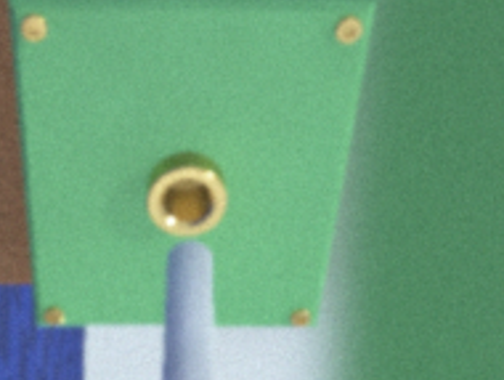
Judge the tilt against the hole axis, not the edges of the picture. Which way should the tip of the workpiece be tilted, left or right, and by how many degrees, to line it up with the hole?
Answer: Left, 2 degrees

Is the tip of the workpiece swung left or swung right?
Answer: It's swung right.
